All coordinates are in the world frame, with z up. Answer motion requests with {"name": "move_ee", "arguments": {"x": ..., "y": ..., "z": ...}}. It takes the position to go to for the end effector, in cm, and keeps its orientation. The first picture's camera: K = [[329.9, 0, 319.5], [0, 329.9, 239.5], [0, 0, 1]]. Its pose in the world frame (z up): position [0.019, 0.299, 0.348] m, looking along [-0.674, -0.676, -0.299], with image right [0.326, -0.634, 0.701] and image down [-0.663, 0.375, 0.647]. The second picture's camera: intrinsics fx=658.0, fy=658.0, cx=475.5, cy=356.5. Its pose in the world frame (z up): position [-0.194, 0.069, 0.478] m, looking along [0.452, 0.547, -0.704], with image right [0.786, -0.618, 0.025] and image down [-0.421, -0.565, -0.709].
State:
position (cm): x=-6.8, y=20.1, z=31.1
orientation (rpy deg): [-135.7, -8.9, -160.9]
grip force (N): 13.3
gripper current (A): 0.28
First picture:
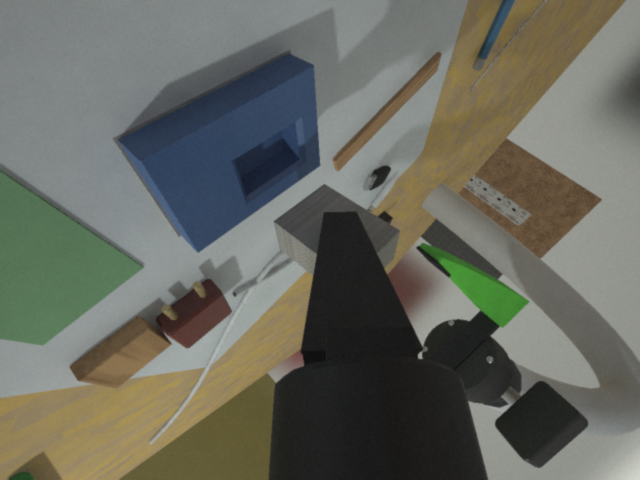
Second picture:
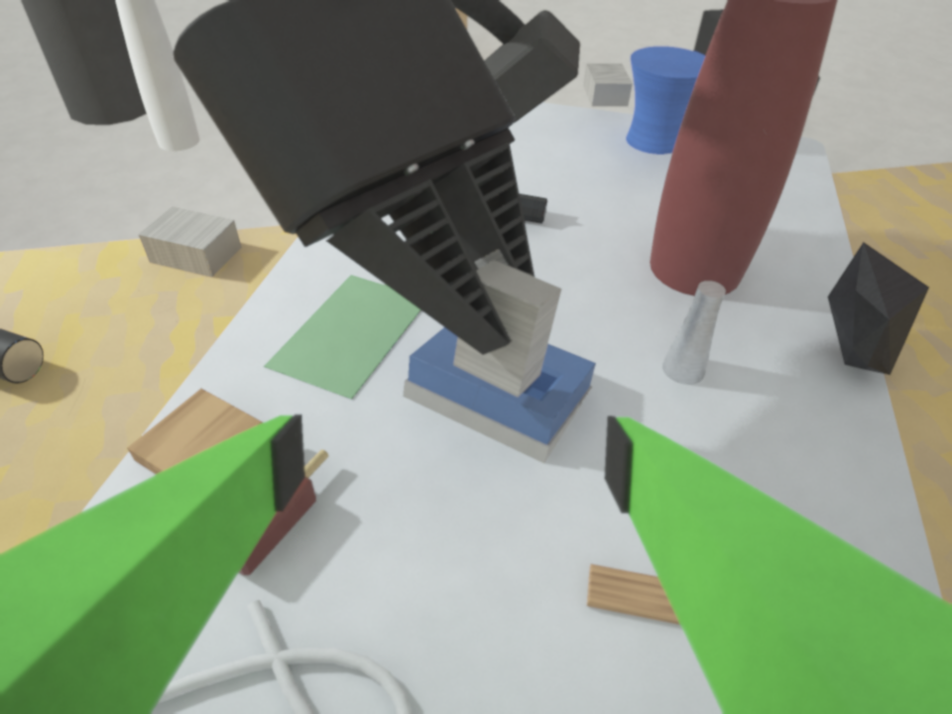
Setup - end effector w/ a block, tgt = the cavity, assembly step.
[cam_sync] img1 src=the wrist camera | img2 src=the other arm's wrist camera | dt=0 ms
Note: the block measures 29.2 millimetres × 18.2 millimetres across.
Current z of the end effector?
31.1

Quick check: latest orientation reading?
[-135.7, -8.9, -160.9]

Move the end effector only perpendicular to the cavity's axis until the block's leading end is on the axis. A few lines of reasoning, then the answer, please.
Now at x=-6.8, y=20.1, z=31.1
Move by x=2.1, y=0.7, z=-0.4
x: -6.8 + 2.1 = -4.7
y: 20.1 + 0.7 = 20.8
z: 31.1 - 0.4 = 30.7
Answer: {"name": "move_ee", "arguments": {"x": -4.7, "y": 20.8, "z": 30.7}}

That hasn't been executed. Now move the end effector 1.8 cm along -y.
{"name": "move_ee", "arguments": {"x": -6.8, "y": 18.3, "z": 31.1}}
